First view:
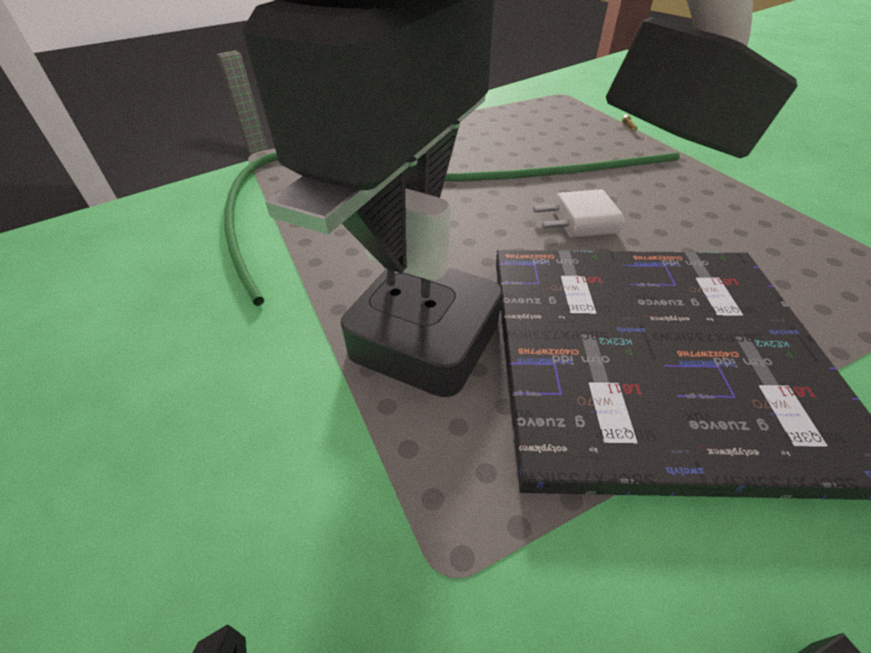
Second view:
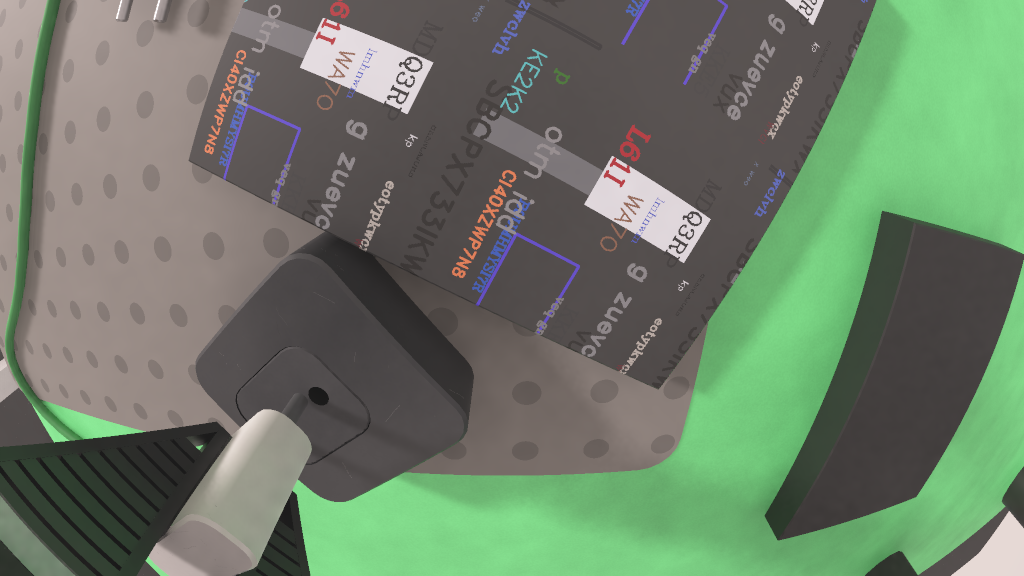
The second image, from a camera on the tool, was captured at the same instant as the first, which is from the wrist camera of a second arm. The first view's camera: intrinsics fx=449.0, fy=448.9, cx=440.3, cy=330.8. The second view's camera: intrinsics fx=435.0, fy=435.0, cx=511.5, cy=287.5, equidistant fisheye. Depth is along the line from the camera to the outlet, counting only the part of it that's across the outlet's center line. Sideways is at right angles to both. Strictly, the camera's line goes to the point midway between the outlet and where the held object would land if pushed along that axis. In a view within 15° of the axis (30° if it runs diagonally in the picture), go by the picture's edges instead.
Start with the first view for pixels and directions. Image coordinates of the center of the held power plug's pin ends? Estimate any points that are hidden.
(408, 289)

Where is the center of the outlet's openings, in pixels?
(412, 297)

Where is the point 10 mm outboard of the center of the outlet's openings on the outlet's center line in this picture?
(411, 281)

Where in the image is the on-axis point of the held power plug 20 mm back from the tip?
(406, 256)

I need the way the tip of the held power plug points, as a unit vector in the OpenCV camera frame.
[-0.02, 0.69, 0.73]

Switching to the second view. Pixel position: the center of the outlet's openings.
(298, 412)

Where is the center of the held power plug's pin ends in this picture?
(281, 415)

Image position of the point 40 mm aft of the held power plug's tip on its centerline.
(211, 526)

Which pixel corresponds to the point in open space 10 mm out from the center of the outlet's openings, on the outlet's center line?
(283, 435)

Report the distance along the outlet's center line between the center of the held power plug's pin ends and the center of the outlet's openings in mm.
1.7 mm

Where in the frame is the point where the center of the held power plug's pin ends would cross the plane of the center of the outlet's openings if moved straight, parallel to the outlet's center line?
(283, 411)

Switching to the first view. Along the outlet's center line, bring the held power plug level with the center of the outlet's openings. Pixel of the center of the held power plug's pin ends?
(408, 292)

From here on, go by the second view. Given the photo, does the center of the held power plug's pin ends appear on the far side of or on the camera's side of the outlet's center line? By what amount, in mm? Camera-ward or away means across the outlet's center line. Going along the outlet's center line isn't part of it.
Far side, 3.2 mm

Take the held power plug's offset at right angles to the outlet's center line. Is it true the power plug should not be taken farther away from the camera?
Yes

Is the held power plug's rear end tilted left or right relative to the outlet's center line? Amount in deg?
0°

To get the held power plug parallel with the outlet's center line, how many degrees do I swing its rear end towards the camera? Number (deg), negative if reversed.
-1

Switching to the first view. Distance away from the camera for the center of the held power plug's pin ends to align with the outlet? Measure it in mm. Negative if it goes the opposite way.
-4.1

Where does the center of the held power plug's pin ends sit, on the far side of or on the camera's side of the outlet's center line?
Far side
